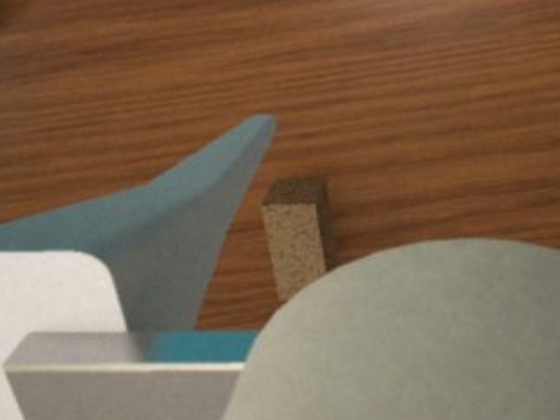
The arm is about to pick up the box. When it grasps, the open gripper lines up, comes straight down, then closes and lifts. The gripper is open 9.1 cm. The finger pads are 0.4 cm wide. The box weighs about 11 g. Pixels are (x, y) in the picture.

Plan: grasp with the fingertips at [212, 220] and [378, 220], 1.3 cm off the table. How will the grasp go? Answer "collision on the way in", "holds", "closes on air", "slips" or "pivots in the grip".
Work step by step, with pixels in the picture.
Way in: clear.
The fingers overlap it by 1.2 cm from their tips.
Width at the pads: 2.7 cm
Once gripped, the pads press on it head-on.
Weight: about 11 g
Center of mass: [302, 238], 1.3 cm horizontally from the middle of where it's gripped
The pads can hold that.
Answer: holds
